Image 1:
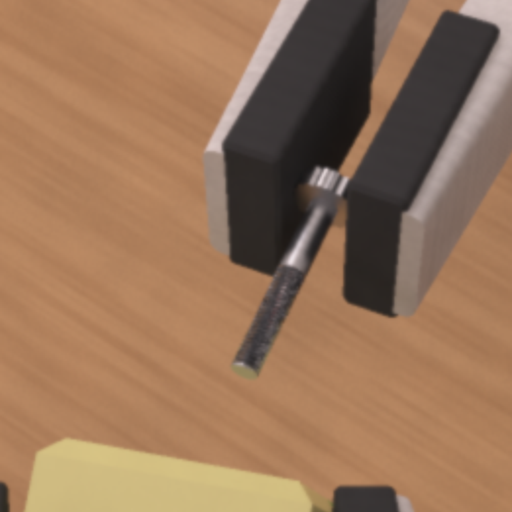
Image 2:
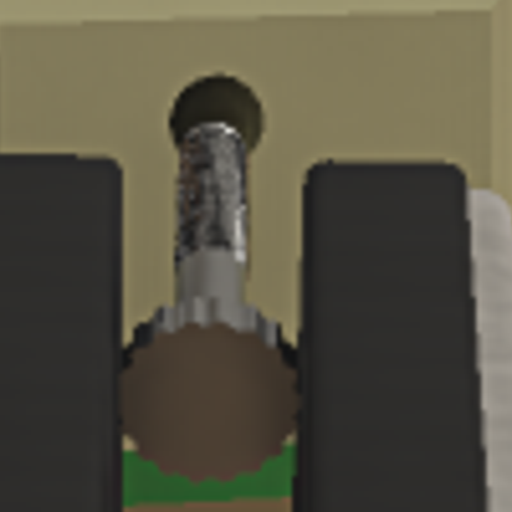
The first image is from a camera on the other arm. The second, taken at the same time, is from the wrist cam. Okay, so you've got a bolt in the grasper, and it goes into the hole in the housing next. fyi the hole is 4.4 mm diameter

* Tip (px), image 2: (213, 153)
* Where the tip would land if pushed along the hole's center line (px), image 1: (224, 470)
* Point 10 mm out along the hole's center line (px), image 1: (225, 365)
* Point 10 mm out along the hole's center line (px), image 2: (258, 156)

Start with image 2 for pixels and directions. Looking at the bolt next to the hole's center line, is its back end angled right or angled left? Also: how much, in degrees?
10° left

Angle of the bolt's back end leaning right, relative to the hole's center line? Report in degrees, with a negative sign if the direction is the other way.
-10
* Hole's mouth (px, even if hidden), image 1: (205, 467)
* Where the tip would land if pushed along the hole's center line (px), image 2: (175, 120)
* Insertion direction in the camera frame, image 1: [-0.20, 0.98, -0.02]
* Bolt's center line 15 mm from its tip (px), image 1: (305, 244)
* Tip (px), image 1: (243, 372)
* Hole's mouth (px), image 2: (216, 122)

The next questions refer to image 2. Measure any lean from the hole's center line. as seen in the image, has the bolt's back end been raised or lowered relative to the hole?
it's been lowered.

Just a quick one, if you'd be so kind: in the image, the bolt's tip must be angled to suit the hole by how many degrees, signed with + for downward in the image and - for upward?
+17°
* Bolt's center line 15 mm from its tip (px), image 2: (209, 319)
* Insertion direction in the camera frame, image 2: [-0.20, -0.20, 0.96]
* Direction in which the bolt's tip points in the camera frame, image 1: [-0.42, 0.87, -0.27]

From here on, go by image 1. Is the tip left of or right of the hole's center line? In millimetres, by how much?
1.8 mm right

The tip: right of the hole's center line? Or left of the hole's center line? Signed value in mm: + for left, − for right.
-1.8
